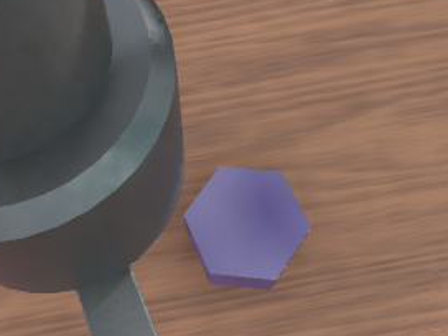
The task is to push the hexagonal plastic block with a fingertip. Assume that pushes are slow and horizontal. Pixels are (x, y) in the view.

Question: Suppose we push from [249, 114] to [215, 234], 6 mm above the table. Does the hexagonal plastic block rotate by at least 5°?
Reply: Yes.
